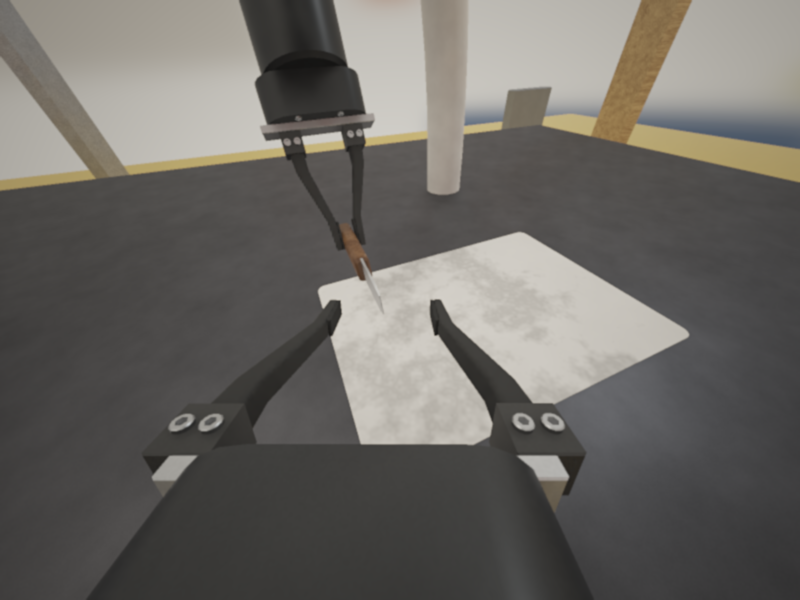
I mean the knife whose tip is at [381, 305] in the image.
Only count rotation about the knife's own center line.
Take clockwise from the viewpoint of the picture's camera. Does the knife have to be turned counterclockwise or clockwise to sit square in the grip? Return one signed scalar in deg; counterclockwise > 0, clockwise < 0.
-5
